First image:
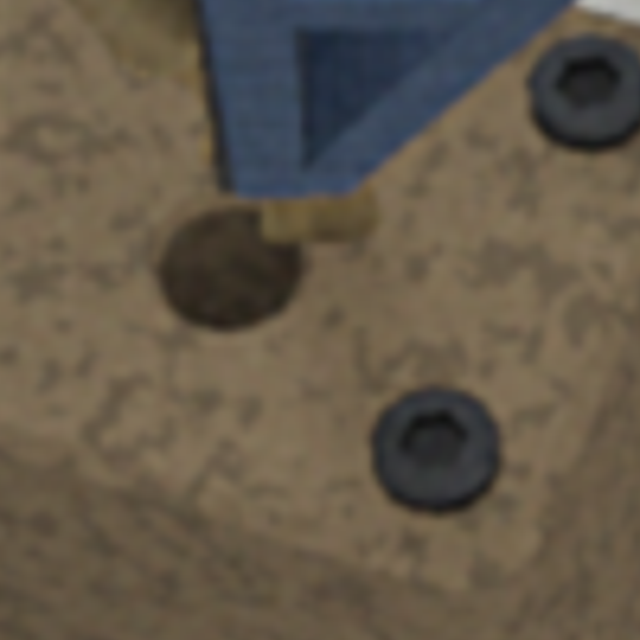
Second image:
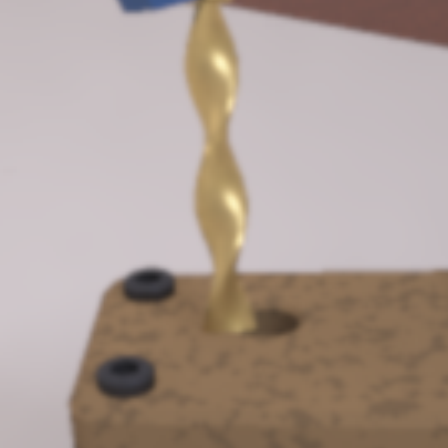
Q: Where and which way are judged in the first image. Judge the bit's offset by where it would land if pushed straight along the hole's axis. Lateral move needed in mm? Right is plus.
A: -5 mm
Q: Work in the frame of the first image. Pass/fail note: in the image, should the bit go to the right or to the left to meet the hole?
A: To the left
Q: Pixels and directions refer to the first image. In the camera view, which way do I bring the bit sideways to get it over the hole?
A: To the left
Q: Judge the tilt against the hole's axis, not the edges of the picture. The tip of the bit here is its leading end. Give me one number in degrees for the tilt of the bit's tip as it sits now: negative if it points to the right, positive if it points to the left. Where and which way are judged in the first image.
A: -8°
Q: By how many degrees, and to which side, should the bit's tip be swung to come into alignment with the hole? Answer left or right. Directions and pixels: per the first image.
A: 8 degrees, left
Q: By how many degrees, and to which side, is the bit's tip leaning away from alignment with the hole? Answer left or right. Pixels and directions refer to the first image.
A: 8 degrees, right
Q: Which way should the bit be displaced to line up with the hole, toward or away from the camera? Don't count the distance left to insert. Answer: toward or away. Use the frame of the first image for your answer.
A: toward
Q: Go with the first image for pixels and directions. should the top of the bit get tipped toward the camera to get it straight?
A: no
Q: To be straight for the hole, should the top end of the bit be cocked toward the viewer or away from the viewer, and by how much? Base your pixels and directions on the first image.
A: Away from the viewer, 16°
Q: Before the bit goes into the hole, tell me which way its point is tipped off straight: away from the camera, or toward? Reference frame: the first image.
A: Away
